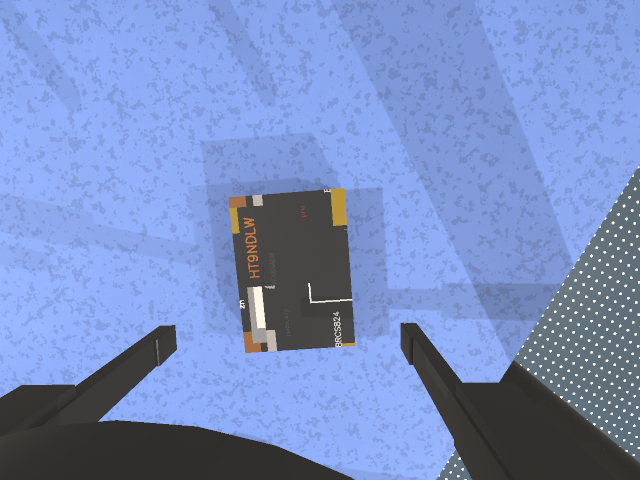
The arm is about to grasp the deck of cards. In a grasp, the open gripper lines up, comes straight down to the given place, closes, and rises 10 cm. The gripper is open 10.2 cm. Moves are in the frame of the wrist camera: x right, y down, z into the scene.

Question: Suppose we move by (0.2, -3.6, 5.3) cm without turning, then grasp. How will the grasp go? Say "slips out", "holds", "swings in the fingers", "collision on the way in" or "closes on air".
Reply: holds
